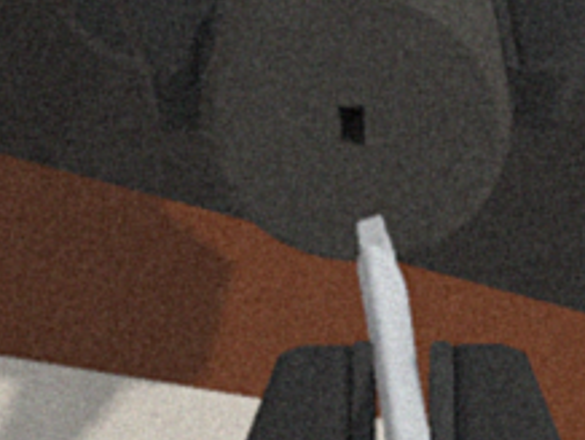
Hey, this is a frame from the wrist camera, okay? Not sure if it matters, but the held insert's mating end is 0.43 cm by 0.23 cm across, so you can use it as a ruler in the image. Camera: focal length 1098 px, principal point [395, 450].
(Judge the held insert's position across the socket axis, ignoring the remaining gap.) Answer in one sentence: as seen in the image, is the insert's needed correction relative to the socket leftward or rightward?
Its needed correction is leftward.
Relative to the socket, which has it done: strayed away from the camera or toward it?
toward
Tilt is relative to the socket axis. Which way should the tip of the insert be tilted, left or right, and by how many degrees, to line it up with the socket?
Right, 6 degrees
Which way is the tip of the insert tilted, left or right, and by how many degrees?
Left, 6 degrees
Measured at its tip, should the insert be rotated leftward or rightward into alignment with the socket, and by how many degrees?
Rightward, 6°
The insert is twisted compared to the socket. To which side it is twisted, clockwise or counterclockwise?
Counterclockwise
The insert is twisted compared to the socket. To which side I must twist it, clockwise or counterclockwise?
Clockwise
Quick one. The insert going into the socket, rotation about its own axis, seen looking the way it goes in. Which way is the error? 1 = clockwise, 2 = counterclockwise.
2
